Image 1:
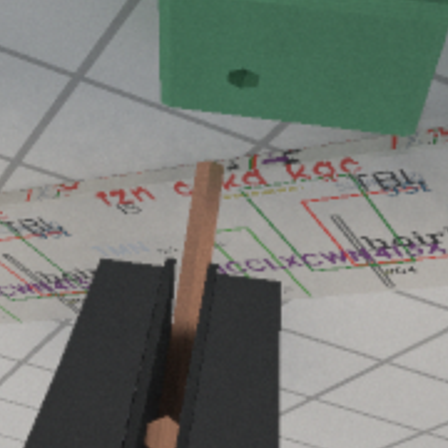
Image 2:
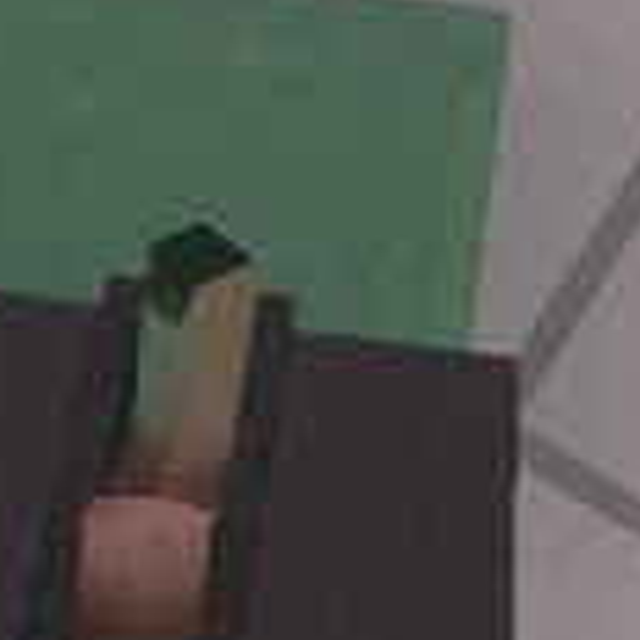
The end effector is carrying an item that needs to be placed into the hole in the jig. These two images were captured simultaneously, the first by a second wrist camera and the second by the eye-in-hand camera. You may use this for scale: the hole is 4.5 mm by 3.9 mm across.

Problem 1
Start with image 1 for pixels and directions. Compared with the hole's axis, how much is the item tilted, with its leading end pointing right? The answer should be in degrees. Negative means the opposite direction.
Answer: 0
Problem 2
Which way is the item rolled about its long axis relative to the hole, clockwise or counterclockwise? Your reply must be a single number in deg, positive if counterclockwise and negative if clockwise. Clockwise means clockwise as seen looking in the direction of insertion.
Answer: 1
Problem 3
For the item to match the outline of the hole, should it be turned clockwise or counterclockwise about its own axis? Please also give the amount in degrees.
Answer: 1° clockwise
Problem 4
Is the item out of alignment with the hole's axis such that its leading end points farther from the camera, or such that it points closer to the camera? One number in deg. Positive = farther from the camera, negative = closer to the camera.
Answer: -2
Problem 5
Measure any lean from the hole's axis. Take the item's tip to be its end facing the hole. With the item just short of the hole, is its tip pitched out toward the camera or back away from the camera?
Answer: Out toward the camera
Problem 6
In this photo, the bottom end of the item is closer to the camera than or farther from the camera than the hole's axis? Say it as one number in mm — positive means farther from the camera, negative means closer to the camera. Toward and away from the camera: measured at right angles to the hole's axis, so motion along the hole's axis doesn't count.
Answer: 1.8
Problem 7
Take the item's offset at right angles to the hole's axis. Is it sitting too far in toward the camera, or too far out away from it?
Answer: Too far out away from it
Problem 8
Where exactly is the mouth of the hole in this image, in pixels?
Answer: x=243, y=78
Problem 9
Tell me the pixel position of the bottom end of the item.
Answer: x=210, y=166
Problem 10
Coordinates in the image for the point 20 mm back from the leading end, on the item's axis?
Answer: x=187, y=326
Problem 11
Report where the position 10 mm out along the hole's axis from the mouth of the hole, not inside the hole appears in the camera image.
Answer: x=233, y=147
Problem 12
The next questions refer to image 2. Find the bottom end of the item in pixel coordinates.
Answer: x=241, y=317
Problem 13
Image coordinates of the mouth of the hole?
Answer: x=195, y=279
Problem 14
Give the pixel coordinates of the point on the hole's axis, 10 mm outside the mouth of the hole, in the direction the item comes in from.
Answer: x=171, y=341
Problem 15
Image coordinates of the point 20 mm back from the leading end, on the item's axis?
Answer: x=192, y=449
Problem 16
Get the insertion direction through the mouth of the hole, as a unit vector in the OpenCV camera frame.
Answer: [0.08, -0.07, 0.99]
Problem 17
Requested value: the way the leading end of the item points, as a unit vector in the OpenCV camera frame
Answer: [0.08, -0.04, 1.00]
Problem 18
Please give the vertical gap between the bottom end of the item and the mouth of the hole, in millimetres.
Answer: 11.9
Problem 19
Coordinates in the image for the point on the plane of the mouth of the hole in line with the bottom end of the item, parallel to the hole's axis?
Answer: x=264, y=244
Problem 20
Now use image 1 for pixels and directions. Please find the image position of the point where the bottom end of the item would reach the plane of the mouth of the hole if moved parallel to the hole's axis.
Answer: x=223, y=84
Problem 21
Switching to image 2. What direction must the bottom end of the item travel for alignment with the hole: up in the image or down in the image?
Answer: down
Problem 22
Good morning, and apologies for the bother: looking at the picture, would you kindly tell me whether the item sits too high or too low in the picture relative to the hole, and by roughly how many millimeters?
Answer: Too high, by 1.4 mm
